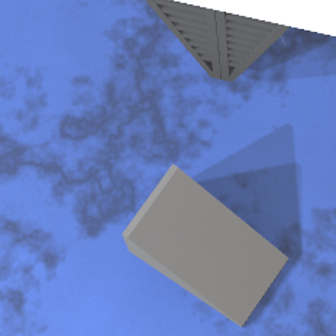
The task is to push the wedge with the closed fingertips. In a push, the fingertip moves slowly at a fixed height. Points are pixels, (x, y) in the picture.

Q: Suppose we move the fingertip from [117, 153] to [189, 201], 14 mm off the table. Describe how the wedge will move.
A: It slides, and turns clockwise by about 15° (seen from above).
